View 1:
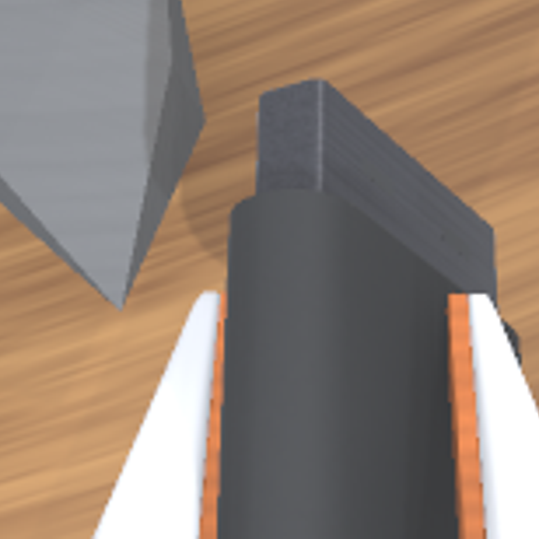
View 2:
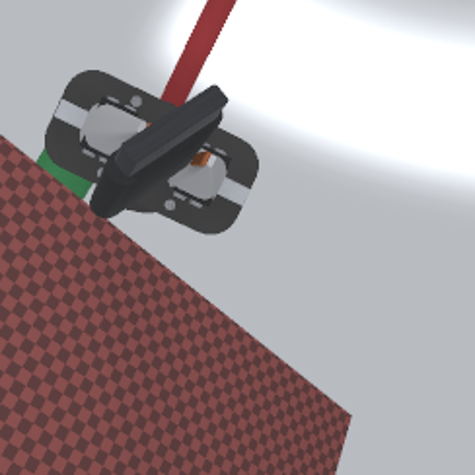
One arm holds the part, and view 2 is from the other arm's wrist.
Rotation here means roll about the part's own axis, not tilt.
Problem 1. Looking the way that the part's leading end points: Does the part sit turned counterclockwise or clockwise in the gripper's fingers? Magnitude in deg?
Counterclockwise, 29 deg

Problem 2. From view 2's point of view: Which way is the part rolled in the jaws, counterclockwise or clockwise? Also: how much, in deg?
Clockwise, 29 deg

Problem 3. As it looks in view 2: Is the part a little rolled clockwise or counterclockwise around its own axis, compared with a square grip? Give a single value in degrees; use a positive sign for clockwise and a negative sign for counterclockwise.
29

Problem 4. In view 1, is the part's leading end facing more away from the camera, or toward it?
Away

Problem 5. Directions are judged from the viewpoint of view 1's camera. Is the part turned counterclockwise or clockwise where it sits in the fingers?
Counterclockwise
